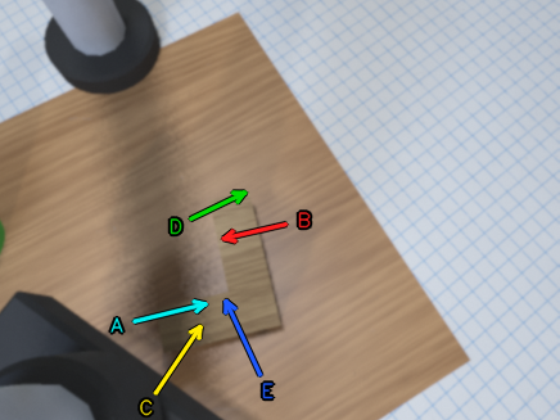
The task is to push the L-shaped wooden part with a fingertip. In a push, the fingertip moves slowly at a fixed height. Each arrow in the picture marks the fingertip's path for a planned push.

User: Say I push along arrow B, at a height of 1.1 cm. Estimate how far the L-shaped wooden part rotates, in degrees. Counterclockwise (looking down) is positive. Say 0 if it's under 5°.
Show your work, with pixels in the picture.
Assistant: The push goes from (285, 224) to (224, 238).
In the picture, it goes mostly left.
The center of mass is at (230, 282).
The push's line passes above the center of mass.
Pushing left, above the center of mass, turns it counterclockwise.
Answer: 30
